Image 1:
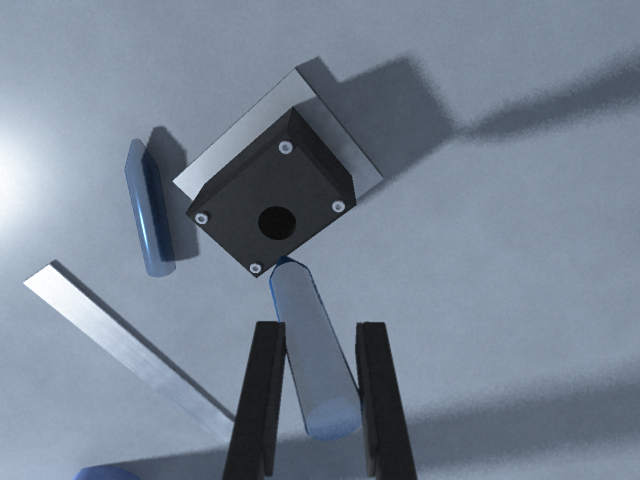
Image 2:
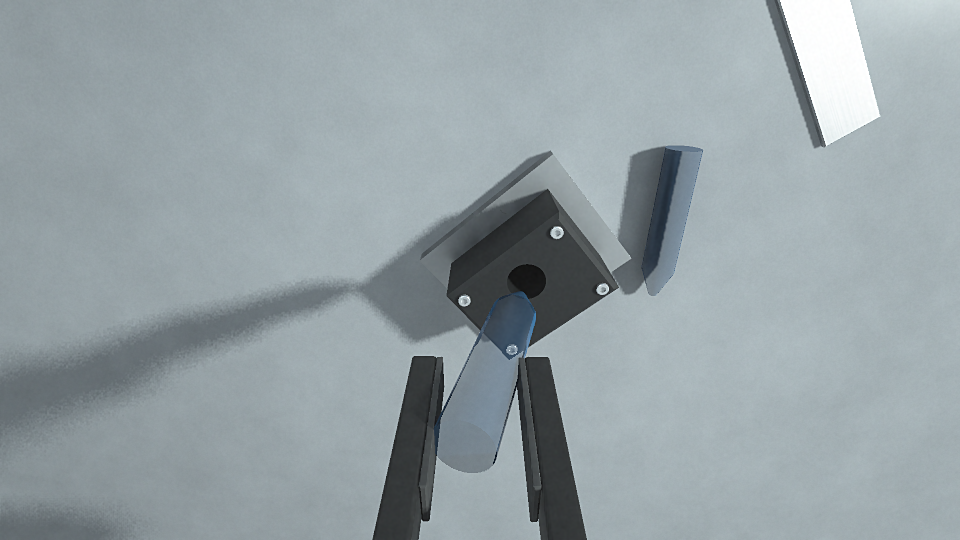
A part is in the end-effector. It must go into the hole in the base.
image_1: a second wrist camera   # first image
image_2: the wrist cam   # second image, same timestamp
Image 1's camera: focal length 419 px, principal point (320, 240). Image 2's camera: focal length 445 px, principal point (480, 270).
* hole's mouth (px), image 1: (277, 223)
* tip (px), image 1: (283, 259)
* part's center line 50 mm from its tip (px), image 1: (313, 351)
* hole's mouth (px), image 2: (526, 281)
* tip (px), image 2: (520, 295)
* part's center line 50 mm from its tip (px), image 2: (487, 382)
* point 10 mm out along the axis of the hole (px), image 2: (528, 293)
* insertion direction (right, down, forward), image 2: [0.01, -0.43, 0.90]
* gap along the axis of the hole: 20.8 mm
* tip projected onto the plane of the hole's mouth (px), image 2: (516, 271)
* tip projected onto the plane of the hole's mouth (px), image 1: (287, 233)
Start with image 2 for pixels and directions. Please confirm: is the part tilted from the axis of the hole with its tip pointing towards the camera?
no
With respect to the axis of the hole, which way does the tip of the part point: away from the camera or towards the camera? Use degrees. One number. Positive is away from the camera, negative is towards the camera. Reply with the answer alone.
3
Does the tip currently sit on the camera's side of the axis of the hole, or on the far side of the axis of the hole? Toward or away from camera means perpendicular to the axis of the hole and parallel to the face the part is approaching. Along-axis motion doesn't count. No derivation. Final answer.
camera's side
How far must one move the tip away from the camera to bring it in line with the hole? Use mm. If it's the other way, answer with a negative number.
5.6
